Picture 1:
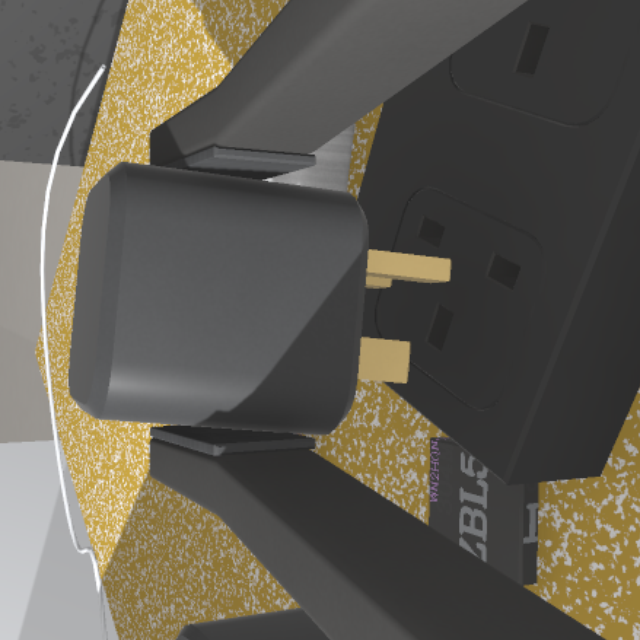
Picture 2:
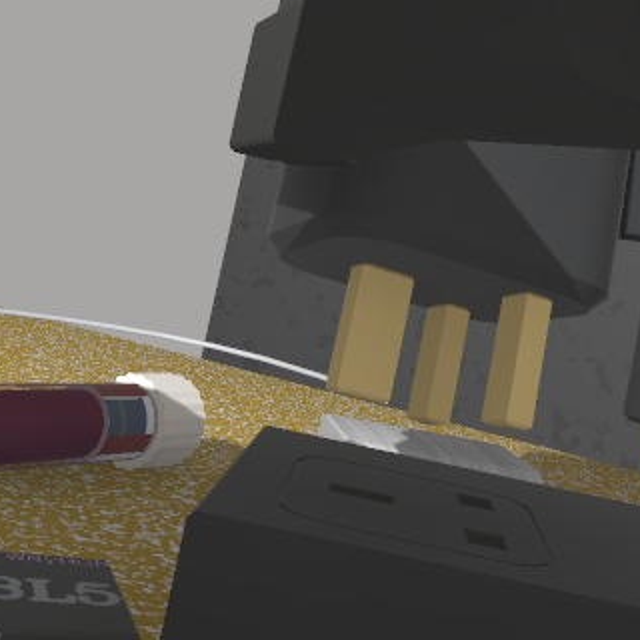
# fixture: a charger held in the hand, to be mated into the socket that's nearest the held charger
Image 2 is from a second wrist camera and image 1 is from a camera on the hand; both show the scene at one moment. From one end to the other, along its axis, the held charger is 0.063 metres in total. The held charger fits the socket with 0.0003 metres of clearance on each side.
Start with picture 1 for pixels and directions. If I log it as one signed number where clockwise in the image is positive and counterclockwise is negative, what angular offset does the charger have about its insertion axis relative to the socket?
-25°
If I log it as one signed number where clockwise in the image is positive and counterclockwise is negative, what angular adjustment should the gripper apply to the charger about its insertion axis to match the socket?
25°
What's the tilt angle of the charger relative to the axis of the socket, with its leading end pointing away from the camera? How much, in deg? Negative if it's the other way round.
-11
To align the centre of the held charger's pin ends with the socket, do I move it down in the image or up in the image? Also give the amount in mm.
6.0 mm up
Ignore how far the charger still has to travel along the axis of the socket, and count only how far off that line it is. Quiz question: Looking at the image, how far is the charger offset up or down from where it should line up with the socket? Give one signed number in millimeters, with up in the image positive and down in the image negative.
-6.0 mm
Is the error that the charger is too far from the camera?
No
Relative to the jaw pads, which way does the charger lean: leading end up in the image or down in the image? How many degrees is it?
5° down
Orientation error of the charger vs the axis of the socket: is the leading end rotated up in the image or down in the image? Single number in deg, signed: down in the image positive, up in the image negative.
5
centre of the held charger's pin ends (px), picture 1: [408, 323]
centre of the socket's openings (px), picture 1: [449, 294]
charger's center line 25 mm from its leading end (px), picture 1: [287, 311]
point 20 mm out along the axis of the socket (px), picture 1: [369, 292]
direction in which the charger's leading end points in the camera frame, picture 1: [0.97, 0.09, 0.21]
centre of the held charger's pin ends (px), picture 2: [405, 409]
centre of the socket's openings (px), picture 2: [413, 504]
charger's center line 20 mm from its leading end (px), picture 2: [432, 269]
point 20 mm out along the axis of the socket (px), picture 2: [441, 364]
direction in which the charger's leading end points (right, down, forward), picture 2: [-0.20, 0.93, -0.30]
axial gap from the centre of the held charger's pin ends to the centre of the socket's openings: 13.4 mm
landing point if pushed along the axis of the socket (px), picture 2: [385, 507]
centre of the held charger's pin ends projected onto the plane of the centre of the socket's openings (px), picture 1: [462, 324]
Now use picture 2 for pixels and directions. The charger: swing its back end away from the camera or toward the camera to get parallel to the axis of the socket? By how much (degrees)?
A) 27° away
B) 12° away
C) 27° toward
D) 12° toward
D
